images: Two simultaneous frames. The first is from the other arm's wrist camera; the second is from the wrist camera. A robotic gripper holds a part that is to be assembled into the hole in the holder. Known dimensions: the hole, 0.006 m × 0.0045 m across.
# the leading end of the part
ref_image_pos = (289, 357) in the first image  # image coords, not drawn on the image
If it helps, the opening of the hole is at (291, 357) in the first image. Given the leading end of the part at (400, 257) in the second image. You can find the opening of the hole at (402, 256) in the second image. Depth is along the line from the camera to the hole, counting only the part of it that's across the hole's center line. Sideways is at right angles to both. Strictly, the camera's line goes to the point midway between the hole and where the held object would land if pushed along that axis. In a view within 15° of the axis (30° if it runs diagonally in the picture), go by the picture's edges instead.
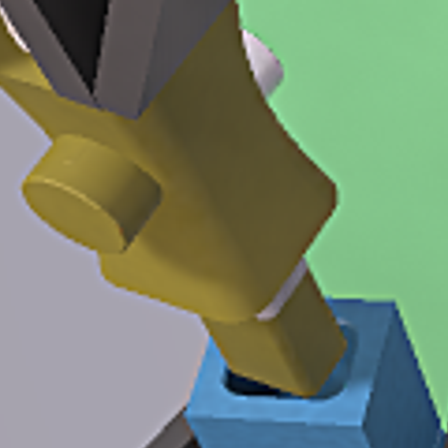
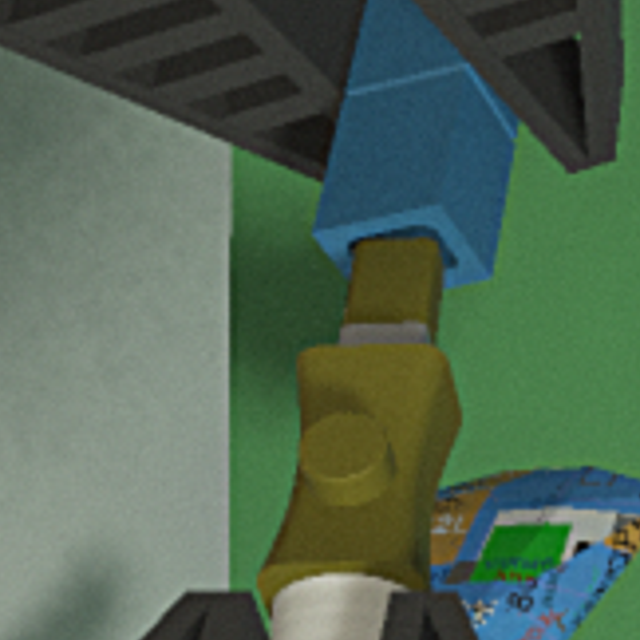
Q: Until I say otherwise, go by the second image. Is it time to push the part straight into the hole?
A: Not yet. Swing the part's back end 2.2 deg left, pivoting on its tip. Turn it 17.7 deg counterclockwise, as seen from its back end. Then slide it straight in.
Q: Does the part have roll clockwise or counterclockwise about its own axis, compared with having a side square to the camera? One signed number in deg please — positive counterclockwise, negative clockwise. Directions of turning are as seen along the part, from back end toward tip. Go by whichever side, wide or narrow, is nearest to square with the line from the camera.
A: 15.4
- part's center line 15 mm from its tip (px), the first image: (194, 181)
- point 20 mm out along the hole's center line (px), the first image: (182, 116)
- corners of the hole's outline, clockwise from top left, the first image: (244, 316), (360, 323), (339, 399), (220, 392)
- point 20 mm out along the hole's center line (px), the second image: (351, 507)
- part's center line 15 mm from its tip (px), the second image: (373, 440)
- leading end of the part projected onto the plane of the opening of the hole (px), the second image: (401, 254)
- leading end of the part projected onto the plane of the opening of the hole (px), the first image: (290, 360)
